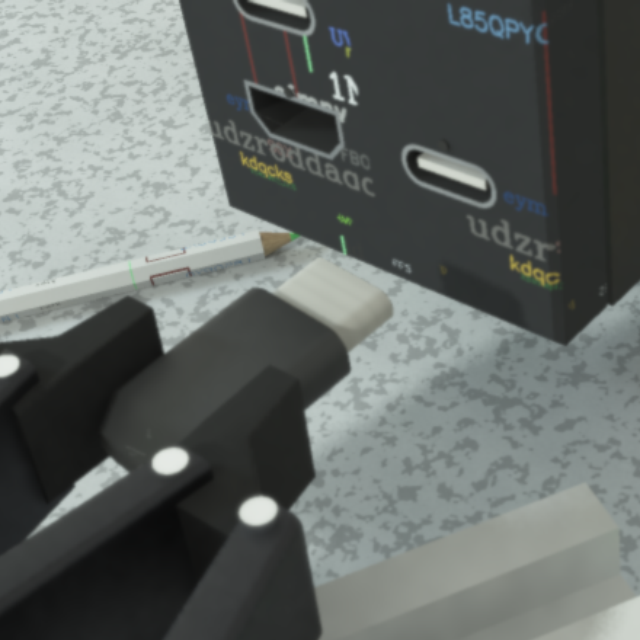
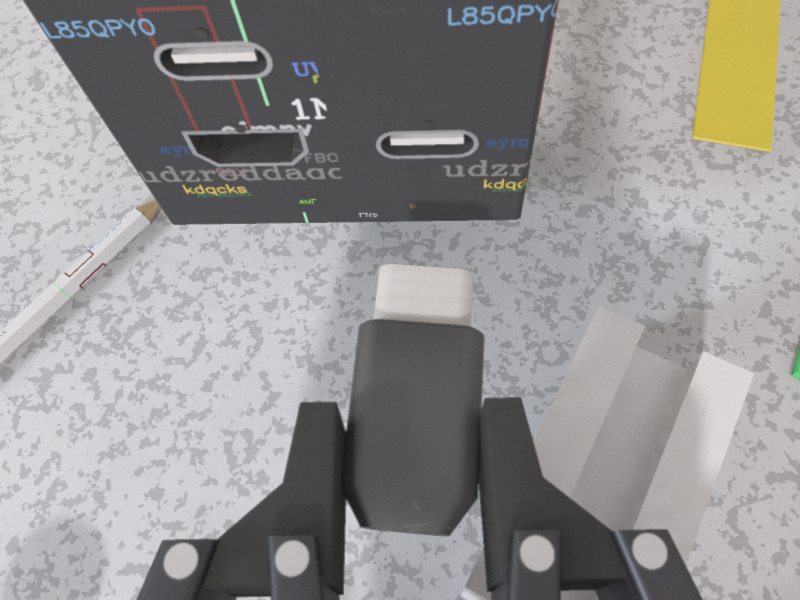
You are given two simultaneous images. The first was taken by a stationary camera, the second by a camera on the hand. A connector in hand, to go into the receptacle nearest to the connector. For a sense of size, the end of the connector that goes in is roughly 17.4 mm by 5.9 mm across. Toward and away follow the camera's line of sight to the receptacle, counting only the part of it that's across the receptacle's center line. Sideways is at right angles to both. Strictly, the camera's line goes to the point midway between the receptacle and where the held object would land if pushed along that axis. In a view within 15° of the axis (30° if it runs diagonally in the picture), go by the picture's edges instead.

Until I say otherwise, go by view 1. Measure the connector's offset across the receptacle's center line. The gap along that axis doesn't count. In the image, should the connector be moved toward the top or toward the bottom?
Top
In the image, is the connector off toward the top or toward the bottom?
Bottom
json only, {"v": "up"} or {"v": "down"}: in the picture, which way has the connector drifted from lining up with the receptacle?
{"v": "down"}
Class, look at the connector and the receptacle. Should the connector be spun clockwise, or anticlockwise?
anticlockwise
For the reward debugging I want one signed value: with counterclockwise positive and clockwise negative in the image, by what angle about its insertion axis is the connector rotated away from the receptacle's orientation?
-2°
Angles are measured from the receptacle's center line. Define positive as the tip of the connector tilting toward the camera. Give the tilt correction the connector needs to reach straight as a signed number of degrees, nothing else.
-5
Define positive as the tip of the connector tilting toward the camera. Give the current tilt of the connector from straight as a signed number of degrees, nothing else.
5
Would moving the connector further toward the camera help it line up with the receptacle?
Yes
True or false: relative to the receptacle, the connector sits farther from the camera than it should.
True
